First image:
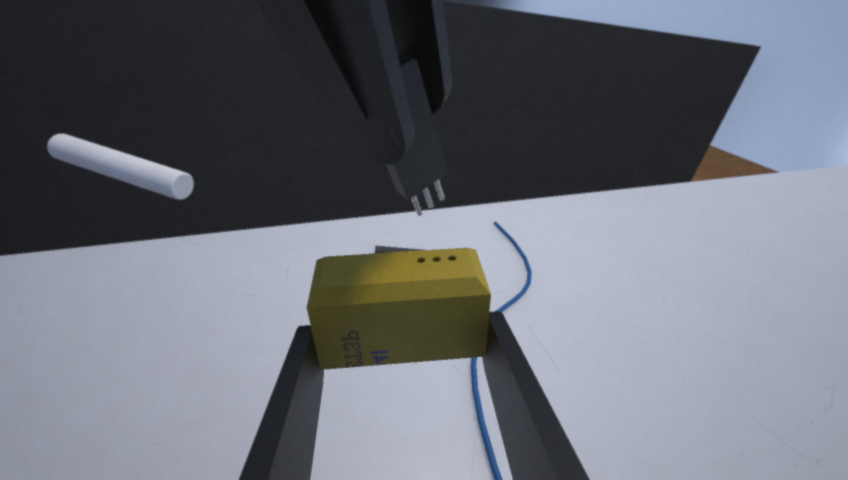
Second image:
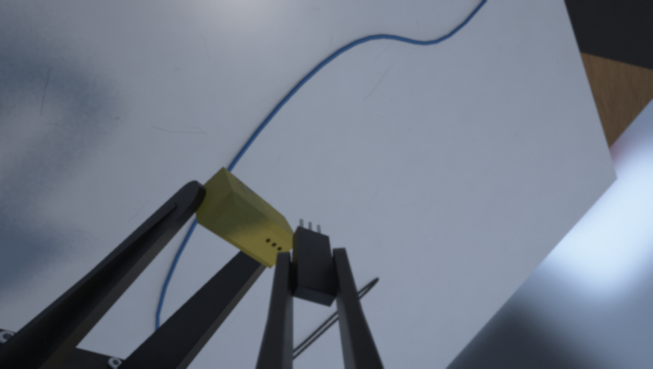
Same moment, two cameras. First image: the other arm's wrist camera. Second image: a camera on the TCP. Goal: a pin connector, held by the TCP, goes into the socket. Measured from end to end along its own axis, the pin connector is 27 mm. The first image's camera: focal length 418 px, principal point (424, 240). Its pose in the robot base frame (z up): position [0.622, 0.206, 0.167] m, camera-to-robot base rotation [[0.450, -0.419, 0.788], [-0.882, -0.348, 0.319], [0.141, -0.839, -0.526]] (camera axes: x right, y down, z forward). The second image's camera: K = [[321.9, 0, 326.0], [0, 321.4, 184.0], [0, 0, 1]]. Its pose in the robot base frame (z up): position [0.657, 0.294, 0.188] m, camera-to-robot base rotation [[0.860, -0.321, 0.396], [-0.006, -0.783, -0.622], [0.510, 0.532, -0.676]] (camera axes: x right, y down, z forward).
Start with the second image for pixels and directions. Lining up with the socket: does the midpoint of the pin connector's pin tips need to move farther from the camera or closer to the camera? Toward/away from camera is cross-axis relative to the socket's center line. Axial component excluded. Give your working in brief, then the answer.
The second image: tip at (310, 223), socket at (273, 244)
The first image: tip at (431, 206), socket at (436, 258)
Let g be the gap along the axis, d the offset away from the second image's camera, and s the offset to the right in the second image
s ≈ 11.4 mm
In the second image it looks -0.8 mm out along the axis: 0.67 g + 0.74 d - 0.07 s = -0.8
In the first image it looks 9.6 mm out along the axis: 0.81 g - 0.1 d + 0.58 s = 9.6
Solving: g = 3.3 mm, d = -3.0 mm
Final answer: Farther
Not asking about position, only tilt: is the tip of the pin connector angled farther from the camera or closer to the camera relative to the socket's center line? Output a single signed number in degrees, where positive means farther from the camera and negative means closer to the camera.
+11
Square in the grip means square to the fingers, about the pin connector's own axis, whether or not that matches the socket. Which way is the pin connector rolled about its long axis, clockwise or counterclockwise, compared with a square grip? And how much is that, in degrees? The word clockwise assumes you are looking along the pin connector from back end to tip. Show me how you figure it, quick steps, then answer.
Across its tip, its midline runs from (299, 219) to (320, 226)
Square in the fingers, that would run from (298, 223) to (321, 222)
So it's rolled about 27° clockwise
Final answer: Clockwise, 27°
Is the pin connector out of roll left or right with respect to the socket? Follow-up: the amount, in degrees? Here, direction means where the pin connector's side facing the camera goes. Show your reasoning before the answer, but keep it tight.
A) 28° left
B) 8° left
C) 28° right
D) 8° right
Across its tip, its midline runs from (299, 219) to (320, 226)
Matched to the socket, that would run from (303, 215) to (316, 230)
So it's rolled about 28° left
Final answer: A
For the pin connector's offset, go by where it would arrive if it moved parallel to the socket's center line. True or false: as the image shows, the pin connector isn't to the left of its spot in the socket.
True
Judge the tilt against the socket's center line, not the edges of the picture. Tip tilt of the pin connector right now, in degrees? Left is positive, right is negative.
-18°
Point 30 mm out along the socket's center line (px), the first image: (436, 61)
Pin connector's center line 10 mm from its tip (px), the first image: (416, 164)
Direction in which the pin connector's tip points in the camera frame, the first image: [0.25, 0.63, 0.73]
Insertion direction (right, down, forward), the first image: [0.01, 0.83, 0.55]
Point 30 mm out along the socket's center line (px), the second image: (316, 333)
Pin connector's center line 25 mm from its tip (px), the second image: (314, 290)
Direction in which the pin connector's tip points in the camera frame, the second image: [-0.08, -0.44, 0.89]
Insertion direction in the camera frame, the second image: [-0.42, -0.46, 0.78]
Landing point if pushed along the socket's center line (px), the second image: (305, 216)
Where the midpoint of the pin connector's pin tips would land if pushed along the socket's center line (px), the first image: (431, 221)
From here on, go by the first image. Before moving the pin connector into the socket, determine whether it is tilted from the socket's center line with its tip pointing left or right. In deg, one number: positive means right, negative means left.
+14
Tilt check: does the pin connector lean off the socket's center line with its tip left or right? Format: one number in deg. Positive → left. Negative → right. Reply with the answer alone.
-14
